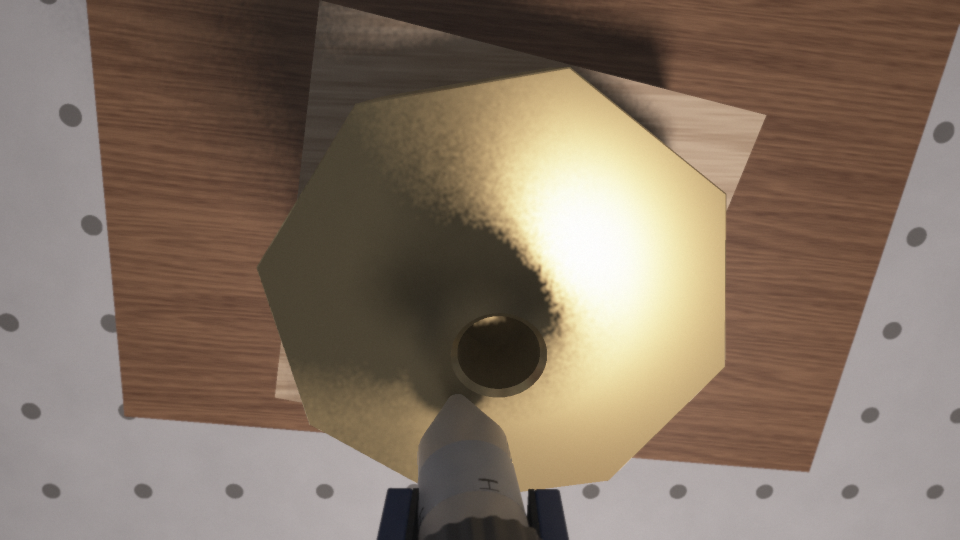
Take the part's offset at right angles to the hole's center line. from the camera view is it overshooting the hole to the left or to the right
to the left
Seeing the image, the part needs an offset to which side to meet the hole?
The right
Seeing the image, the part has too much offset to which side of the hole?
The left
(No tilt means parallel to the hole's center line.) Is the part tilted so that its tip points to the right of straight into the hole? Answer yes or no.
no
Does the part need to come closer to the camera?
Yes.
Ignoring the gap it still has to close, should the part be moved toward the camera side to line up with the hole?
Yes
